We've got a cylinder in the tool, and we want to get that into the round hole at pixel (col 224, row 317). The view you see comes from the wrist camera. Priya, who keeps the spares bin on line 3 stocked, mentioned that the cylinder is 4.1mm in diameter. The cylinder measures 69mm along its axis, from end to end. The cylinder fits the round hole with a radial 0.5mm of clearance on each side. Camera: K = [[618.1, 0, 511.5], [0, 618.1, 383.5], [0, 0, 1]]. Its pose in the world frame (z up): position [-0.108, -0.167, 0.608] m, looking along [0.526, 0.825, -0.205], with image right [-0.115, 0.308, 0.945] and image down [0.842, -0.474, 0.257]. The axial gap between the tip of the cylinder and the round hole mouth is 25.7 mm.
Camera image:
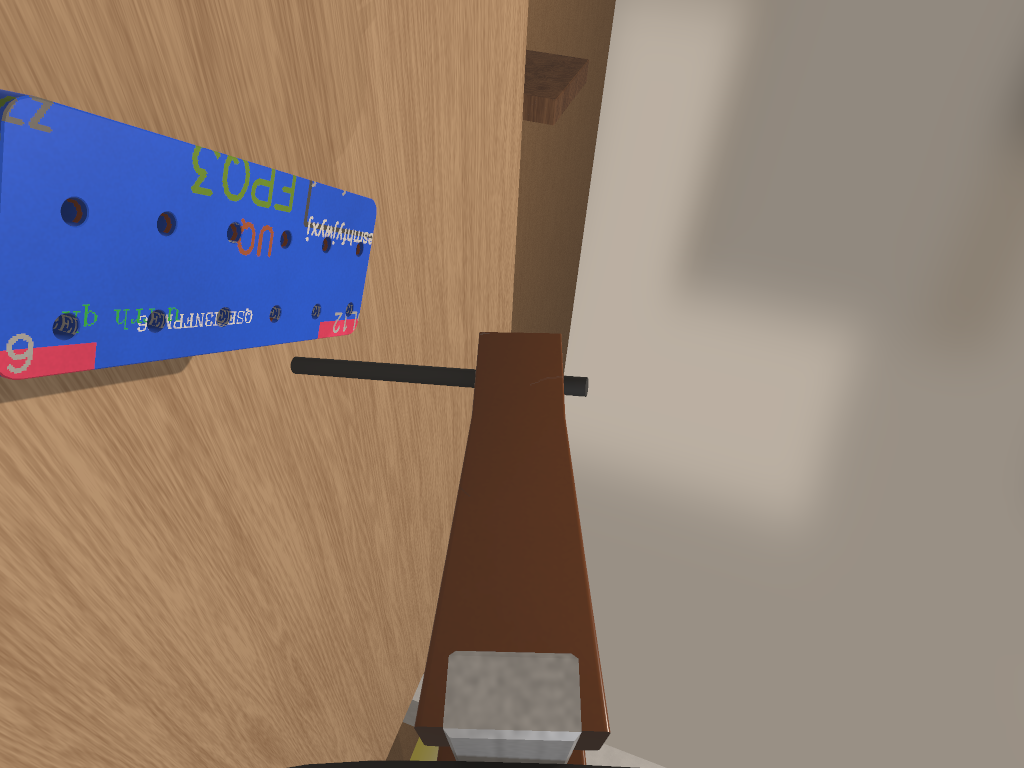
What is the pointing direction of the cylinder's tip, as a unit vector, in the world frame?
[0.19, -0.05, -0.98]
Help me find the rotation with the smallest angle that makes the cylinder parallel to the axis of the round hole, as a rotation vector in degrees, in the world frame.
[3, 11, 0]
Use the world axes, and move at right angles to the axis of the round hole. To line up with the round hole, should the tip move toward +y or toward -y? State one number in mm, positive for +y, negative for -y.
+7.7
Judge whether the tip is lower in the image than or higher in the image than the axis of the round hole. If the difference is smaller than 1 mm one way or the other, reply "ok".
Lower
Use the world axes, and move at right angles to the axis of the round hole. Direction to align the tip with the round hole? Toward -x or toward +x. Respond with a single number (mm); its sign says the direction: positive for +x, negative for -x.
-2.5
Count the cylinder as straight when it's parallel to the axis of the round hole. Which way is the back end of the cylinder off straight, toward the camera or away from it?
Toward the camera, by 4°.
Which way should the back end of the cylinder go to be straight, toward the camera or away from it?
Away from the camera, by 4°.
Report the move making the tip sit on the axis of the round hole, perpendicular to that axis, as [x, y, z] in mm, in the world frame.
[-2.5, 7.7, 0.0]
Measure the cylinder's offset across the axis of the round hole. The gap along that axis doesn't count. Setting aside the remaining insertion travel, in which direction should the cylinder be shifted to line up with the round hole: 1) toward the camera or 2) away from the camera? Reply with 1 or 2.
2
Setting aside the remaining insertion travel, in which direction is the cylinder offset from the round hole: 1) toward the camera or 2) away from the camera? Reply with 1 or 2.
1
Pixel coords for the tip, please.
(295, 365)
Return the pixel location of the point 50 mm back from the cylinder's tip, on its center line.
(499, 380)
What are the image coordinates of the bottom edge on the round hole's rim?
(221, 327)
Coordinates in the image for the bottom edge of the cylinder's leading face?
(294, 373)
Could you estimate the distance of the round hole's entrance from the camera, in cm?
17.3 cm
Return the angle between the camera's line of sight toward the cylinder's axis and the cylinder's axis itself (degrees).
56°
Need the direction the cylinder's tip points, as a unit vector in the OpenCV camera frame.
[-0.96, -0.07, 0.26]
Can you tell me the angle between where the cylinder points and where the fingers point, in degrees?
79°
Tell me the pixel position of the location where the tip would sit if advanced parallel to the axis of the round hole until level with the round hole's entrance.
(203, 338)
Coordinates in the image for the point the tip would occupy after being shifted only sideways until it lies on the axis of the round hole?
(313, 342)
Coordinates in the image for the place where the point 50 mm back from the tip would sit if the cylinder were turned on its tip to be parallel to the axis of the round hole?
(495, 422)
